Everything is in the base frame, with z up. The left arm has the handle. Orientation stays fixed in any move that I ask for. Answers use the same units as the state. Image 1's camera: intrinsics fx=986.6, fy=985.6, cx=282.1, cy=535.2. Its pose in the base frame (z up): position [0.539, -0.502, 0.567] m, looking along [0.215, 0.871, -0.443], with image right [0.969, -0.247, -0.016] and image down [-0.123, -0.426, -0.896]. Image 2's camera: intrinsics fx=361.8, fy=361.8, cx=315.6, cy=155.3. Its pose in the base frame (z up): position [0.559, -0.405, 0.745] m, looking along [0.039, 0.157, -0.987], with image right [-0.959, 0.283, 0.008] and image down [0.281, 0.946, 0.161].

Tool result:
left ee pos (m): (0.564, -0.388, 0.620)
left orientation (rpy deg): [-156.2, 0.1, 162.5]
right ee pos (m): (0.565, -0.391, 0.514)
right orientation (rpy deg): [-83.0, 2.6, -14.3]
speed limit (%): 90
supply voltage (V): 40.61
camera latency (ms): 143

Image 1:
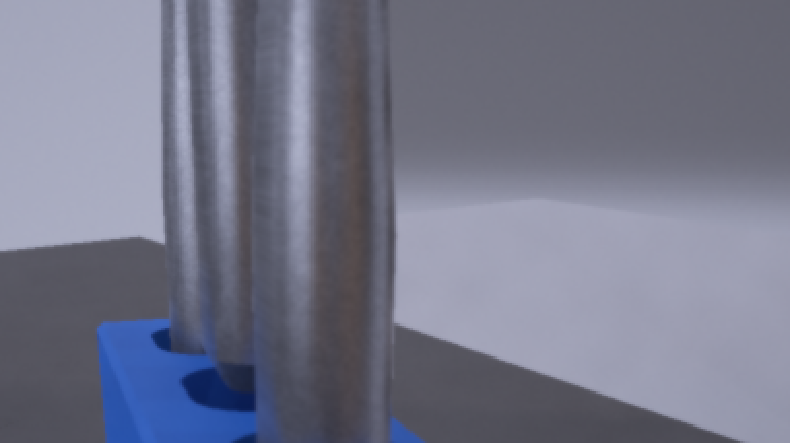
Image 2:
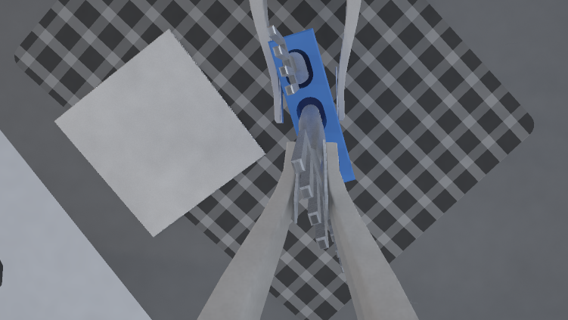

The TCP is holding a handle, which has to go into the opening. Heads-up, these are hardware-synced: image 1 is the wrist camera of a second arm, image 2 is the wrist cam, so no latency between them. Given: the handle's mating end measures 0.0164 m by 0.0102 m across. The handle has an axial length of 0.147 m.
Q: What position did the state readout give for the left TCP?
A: (0.564, -0.388, 0.620)
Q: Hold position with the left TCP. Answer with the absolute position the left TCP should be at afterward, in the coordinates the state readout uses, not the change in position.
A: (0.564, -0.388, 0.620)
